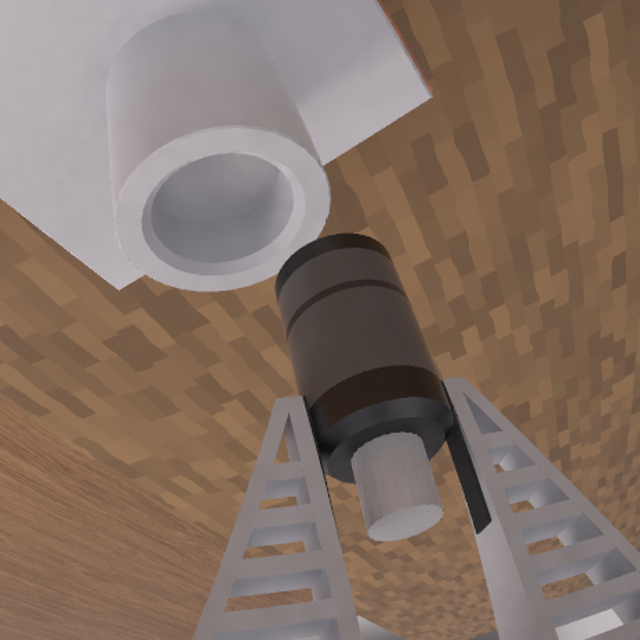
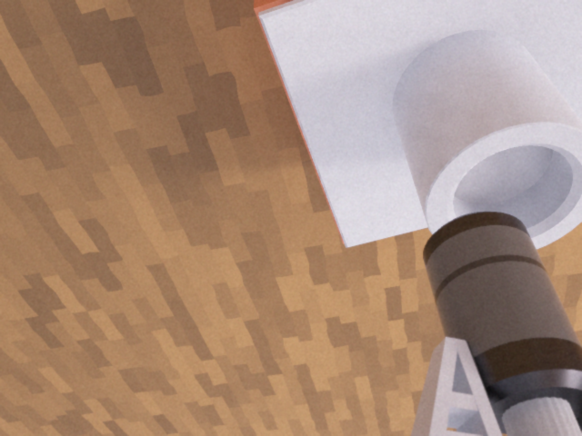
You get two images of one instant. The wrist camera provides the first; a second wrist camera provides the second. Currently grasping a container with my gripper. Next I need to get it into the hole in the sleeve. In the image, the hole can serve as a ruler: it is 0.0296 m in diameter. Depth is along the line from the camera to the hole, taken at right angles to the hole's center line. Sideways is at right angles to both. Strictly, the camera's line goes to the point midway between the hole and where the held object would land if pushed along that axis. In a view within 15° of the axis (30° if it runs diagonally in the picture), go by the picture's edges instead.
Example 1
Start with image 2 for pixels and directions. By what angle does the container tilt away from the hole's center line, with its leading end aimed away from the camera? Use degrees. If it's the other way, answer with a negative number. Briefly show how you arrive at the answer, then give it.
If it were straight, the container would be seen about 49° from end-on
It's seen about 52° from end-on
Its back end leans 52 - 49 = 3° farther from the camera, so its leading end points closer to the camera
Answer: -3
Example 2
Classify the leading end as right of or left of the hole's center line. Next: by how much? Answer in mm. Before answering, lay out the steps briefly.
Leading end at [471, 240], hole at [514, 198]
Gap along the axis ≈ 18.4 mm
Pushed straight in, it lands at [451, 187]
Its miss has a component of 53.2 px left
Scale that way ≈ 4.27 px/mm
Offset = 53.2 / 4.27 = 12.5 mm
Answer: 12.5 mm left
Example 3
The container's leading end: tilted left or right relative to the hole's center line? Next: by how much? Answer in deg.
1 deg right
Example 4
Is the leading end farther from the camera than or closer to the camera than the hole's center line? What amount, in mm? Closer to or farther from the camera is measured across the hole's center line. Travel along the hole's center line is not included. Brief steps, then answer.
Image 2: leading end at [471, 240], hole at [514, 198]
Image 1: leading end at [331, 272], hole at [224, 218]
Let g be the gap along the axis, d the offset away from image 2's camera, and s the offset to the right in image 2
s ≈ -12.5 mm
In image 2 it looks 4.6 mm out along the axis: 0.73 g + 0.69 d + 0.04 s = 4.6
In image 1 it looks 14.3 mm out along the axis: 0.69 g - 0.59 d + 0.43 s = 14.3
Solving: g = 18.3 mm, d = -12.0 mm
Answer: 12.0 mm closer
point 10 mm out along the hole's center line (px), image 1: [232, 253]
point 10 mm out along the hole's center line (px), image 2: [528, 226]
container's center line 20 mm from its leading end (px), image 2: [500, 317]
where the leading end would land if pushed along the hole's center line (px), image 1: [308, 207]
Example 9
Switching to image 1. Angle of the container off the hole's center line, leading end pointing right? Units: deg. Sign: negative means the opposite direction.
1
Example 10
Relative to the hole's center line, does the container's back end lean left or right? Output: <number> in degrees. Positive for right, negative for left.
-1
